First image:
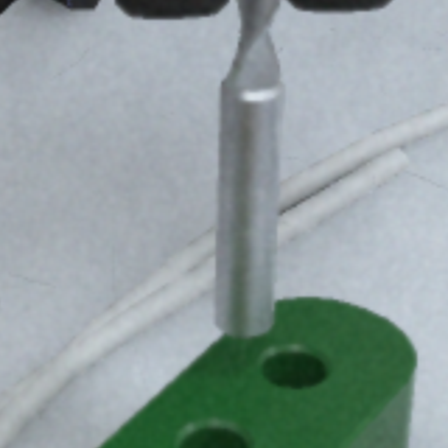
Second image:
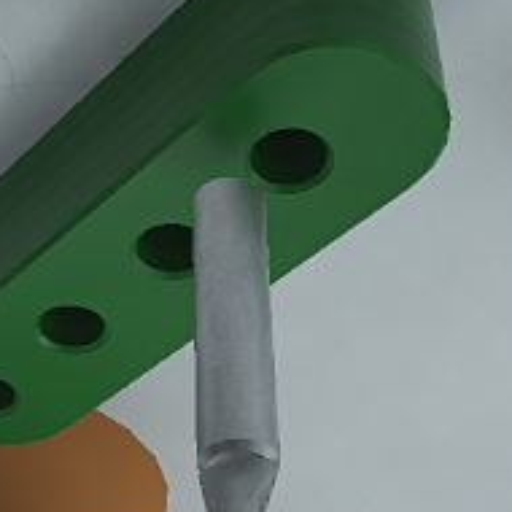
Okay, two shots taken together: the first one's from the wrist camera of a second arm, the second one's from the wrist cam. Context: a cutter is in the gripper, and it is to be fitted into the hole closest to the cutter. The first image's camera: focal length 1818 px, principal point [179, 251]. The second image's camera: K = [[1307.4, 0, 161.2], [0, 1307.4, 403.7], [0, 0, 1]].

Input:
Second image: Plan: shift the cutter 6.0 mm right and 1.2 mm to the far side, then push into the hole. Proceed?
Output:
Yes. It's already straight, so go ahead.
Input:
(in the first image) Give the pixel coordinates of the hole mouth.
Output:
[293, 365]
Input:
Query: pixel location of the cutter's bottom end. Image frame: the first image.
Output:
[243, 325]
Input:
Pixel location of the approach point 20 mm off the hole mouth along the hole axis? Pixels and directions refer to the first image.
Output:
[302, 220]
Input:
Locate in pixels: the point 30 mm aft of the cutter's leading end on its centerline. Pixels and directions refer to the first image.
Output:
[252, 90]
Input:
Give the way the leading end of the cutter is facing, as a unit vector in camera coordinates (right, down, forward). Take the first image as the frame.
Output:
[-0.01, 0.86, 0.52]
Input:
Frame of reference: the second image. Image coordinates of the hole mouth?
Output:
[288, 161]
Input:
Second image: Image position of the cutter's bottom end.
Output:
[228, 199]
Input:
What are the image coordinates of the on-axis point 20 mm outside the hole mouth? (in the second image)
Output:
[299, 319]
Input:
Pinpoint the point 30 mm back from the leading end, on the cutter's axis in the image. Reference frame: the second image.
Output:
[238, 458]
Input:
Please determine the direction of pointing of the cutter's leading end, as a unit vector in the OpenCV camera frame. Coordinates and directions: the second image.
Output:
[0.00, -0.80, 0.60]
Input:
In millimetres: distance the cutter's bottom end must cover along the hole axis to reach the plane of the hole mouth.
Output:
5.8 mm
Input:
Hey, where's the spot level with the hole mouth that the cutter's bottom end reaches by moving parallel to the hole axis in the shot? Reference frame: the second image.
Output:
[227, 156]
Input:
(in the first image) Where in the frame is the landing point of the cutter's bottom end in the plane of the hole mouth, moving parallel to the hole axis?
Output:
[241, 366]
